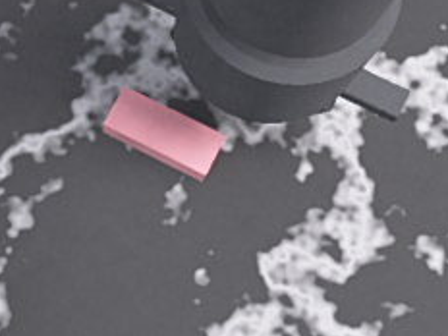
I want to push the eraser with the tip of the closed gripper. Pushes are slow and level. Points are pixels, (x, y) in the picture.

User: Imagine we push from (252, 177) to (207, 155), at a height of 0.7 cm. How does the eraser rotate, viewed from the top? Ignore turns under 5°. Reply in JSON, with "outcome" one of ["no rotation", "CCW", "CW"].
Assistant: {"outcome": "no rotation"}
